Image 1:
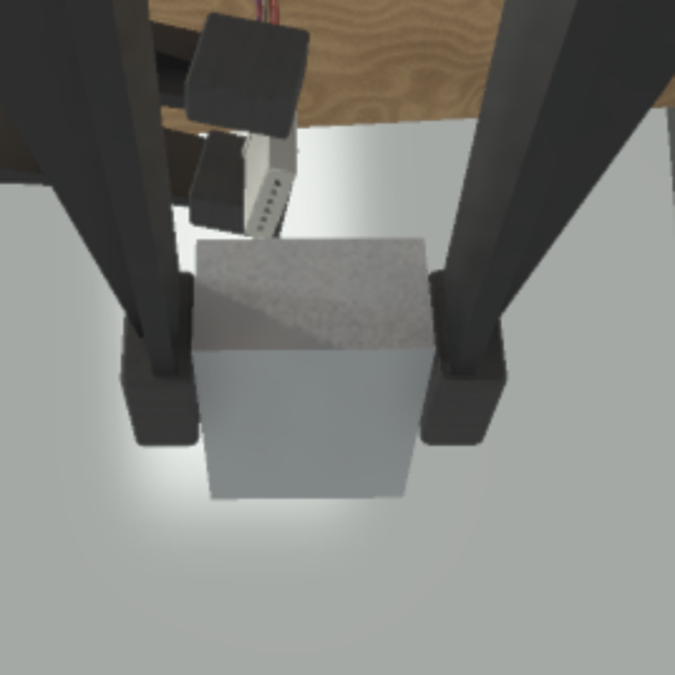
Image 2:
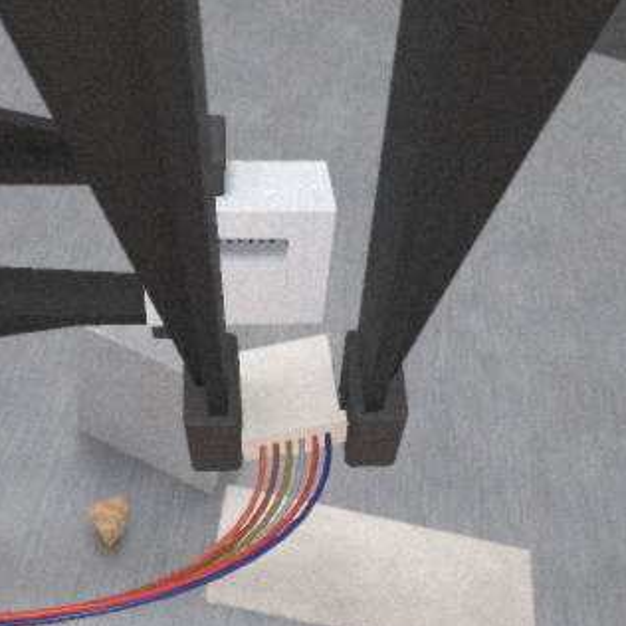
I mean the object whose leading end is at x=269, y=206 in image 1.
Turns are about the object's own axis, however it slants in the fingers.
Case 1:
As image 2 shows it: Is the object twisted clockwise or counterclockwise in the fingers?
Counterclockwise
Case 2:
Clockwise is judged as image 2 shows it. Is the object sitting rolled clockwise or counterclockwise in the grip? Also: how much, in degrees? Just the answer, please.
12° counterclockwise
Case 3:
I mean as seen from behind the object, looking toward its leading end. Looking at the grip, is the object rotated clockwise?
No
